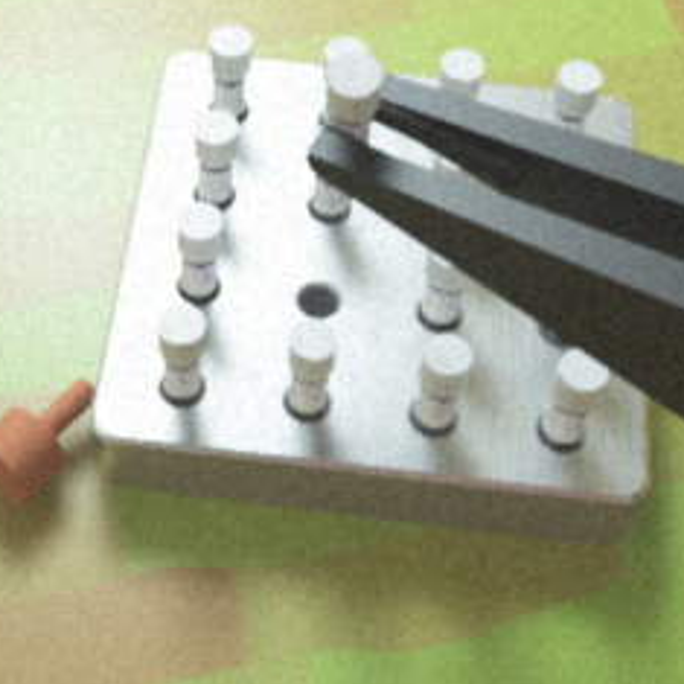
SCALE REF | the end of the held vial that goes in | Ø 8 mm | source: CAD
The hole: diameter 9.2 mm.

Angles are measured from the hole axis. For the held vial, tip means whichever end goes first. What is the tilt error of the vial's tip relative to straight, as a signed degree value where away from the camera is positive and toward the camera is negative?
+11°

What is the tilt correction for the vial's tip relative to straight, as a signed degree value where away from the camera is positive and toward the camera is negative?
-11°

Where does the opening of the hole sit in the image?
x=318, y=300

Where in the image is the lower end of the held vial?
x=344, y=188

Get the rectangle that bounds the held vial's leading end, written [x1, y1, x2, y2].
[327, 172, 362, 203]

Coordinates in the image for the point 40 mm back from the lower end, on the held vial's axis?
x=353, y=81

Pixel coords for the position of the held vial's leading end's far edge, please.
x=346, y=172

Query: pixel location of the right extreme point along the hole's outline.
x=338, y=302

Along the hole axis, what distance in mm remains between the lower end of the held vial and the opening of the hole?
41.6 mm

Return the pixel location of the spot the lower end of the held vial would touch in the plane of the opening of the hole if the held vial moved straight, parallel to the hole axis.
x=330, y=306

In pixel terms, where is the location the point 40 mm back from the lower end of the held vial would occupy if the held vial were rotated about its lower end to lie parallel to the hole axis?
x=361, y=48
